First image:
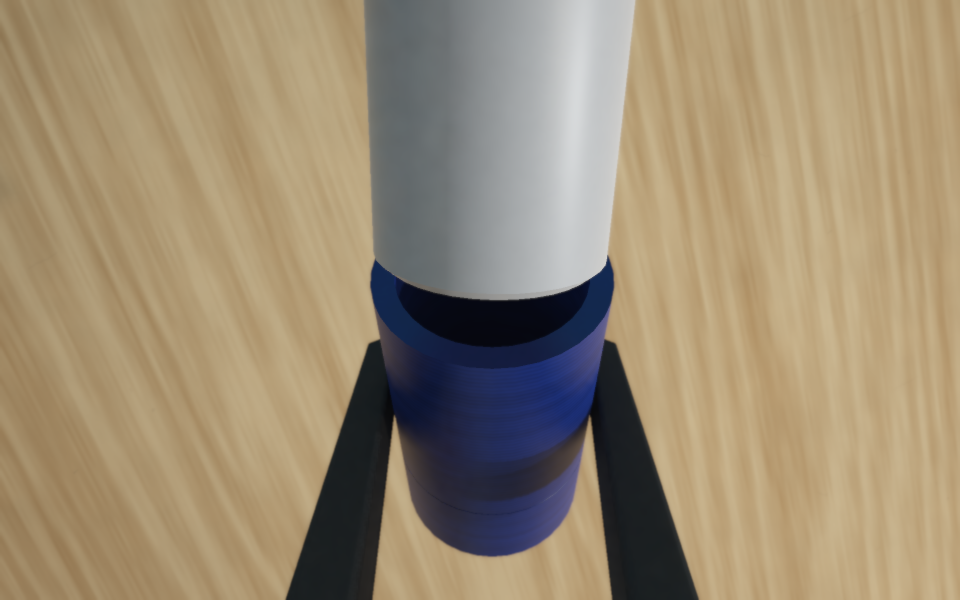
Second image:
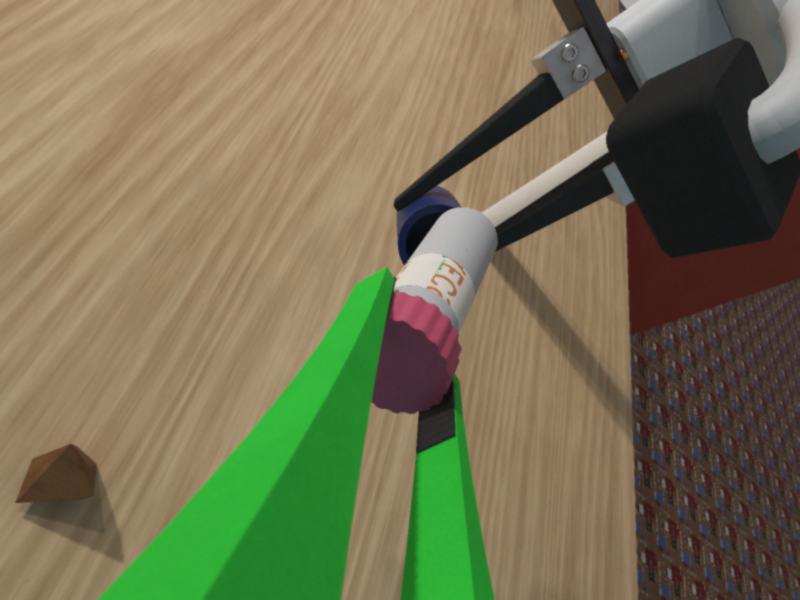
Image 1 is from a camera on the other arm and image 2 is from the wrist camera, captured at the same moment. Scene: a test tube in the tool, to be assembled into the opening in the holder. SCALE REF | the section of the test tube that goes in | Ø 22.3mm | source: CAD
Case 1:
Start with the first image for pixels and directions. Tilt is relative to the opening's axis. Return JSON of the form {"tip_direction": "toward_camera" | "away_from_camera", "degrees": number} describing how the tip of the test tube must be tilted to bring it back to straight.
{"tip_direction": "away_from_camera", "degrees": 23}
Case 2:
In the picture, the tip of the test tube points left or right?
left
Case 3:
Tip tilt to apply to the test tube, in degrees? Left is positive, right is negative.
-2°
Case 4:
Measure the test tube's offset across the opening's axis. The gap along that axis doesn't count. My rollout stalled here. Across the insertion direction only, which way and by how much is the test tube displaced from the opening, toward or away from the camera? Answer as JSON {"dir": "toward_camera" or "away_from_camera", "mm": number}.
{"dir": "toward_camera", "mm": 10}
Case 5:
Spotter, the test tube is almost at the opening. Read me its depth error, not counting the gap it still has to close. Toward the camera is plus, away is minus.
+10 mm
